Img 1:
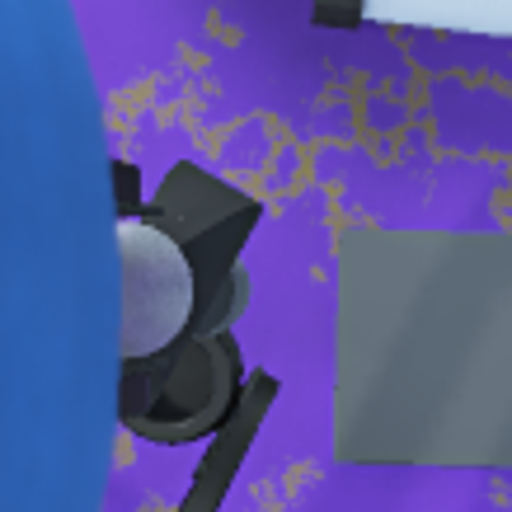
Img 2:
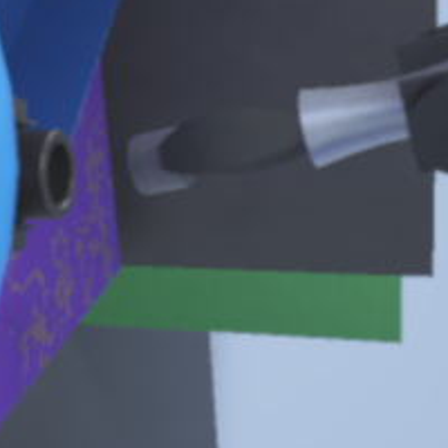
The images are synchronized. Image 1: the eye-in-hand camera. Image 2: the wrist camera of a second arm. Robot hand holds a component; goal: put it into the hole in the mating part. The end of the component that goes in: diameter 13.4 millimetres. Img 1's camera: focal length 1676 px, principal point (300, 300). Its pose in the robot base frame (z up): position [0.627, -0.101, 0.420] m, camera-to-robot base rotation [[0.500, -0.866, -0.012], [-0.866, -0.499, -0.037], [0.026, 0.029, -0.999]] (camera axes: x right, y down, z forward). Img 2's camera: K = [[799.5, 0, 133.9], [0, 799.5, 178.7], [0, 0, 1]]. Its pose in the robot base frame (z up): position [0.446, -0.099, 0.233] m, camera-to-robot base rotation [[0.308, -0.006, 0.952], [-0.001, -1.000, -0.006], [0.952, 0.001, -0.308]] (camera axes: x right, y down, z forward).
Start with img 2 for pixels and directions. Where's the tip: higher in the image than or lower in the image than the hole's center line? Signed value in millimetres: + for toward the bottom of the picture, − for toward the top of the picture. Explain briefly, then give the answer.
Tip at (139, 166), hole at (60, 174)
Gap along the axis ≈ 12.9 mm
Pushed straight in, it lands at (86, 166)
Its miss has a component of 8.1 px toward the top of the picture
Scale that way ≈ 4.5 px/mm
Offset = 8.1 / 4.5 = 1.8 mm
Answer: -1.8
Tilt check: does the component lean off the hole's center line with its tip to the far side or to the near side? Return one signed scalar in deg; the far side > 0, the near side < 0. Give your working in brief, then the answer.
If it were straight, the component would be seen about 73° from end-on
It's seen about 68° from end-on
Its rear end leans 73 - 68 = 5° to the near side, so its tip points to the far side
Answer: 5
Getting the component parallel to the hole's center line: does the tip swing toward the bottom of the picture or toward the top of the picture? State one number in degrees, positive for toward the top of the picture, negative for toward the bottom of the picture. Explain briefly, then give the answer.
Tip at (139, 166)
50 mm back along its center line: (362, 116)
If it were straight, that would be at (369, 164)
The difference has a component of 47.5 px toward the top of the picture
At about 4.88 px/mm, that's 47.5 / 4.88 = 9.7 mm
Its rear end leans asin(9.7 / 50) = 11° that way, so its tip points toward the bottom of the picture
Answer: 11
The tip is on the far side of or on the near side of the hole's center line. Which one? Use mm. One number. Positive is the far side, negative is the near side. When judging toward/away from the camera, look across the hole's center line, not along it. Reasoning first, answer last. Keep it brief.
Tip at (139, 166), hole at (60, 174)
Gap along the axis ≈ 12.9 mm
Pushed straight in, it lands at (86, 166)
Its miss has a component of 25.6 px to the far side
Scale that way ≈ 1.68 px/mm
Offset = 25.6 / 1.68 = 15.2 mm
Answer: 15.2
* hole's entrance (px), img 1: (169, 379)
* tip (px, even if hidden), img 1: (206, 288)
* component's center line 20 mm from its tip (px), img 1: (169, 289)
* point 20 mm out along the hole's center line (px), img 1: (162, 389)
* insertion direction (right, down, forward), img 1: [-0.03, -0.02, 1.00]
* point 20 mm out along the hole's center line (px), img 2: (150, 174)
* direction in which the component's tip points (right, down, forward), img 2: [-0.90, 0.19, 0.39]
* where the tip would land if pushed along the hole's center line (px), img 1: (208, 287)
